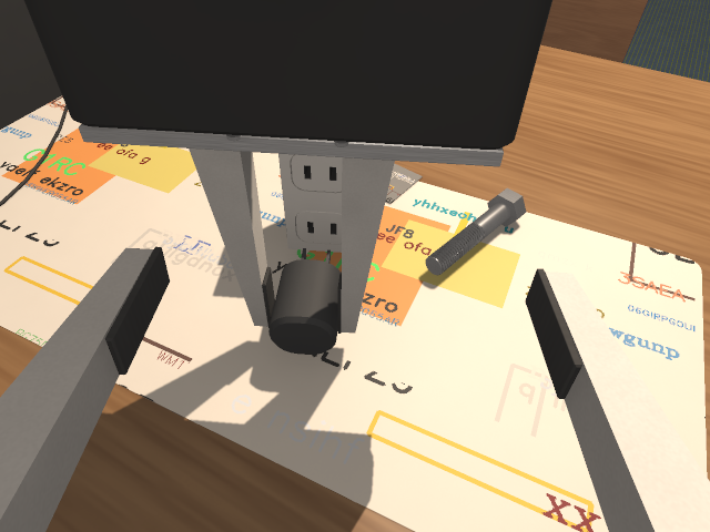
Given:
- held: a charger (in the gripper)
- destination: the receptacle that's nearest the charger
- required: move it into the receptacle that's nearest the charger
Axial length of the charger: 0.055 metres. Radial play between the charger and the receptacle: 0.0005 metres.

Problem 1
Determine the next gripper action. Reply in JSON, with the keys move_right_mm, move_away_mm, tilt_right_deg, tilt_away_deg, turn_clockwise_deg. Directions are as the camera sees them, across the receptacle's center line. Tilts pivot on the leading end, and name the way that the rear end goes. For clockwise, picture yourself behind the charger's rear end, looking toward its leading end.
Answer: {"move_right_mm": 0.4, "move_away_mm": -0.1, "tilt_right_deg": 0, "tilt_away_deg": 0, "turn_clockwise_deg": 0}
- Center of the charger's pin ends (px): x=317, y=252
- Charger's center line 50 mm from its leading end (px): x=303, y=330
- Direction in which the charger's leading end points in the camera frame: [0.07, -0.72, 0.69]
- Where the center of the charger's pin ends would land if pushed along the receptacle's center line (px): x=321, y=228
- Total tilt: 0 deg
